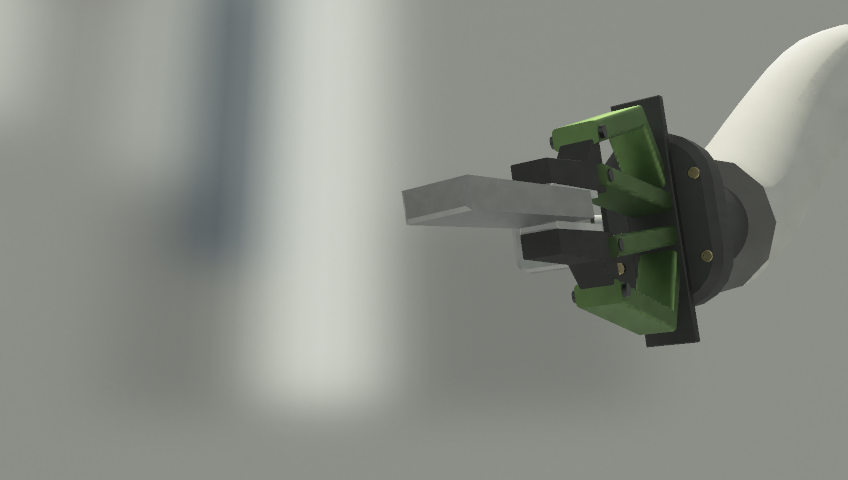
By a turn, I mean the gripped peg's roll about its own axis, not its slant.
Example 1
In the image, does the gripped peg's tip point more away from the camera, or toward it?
Toward
